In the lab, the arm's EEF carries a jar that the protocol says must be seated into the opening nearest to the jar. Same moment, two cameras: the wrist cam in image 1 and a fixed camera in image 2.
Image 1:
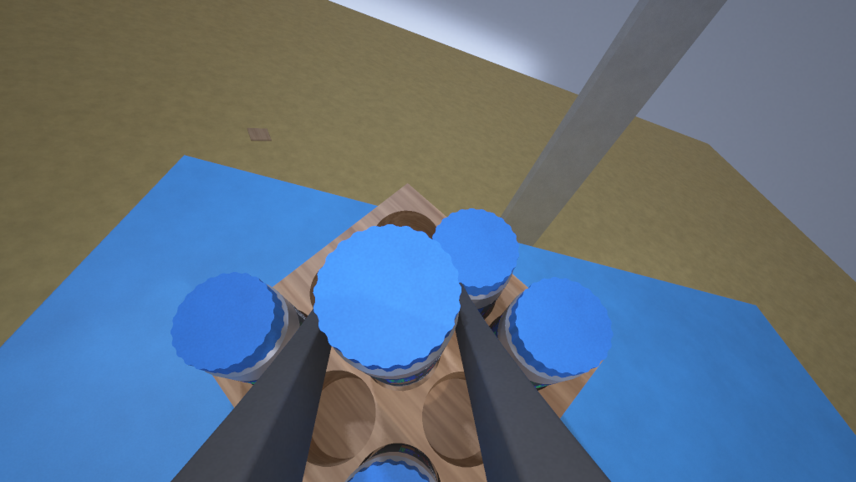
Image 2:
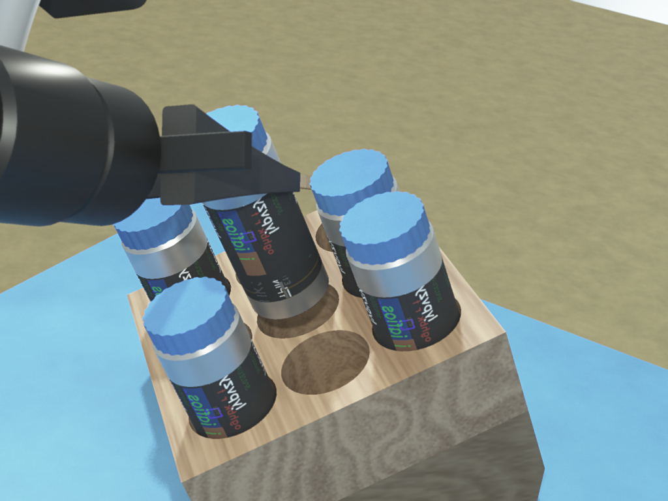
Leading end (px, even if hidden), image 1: x=400, y=344
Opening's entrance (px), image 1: x=401, y=348
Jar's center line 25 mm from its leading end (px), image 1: x=399, y=337
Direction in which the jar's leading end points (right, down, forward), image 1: [-0.04, 0.41, 0.91]
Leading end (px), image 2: x=291, y=293
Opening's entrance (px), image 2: x=297, y=309
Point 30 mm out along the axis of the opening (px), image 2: x=279, y=264
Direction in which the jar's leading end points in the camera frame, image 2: [0.30, 0.75, 0.59]
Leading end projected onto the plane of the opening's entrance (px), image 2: x=297, y=308
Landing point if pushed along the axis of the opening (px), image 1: x=401, y=348
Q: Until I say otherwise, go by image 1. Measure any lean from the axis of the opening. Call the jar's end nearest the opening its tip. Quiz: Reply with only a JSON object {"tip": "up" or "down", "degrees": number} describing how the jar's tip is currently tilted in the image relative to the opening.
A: {"tip": "up", "degrees": 2.5}
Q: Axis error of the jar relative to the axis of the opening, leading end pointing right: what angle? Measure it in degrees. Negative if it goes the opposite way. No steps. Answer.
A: -0.5
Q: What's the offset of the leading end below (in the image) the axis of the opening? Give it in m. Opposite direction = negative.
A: 0.0000
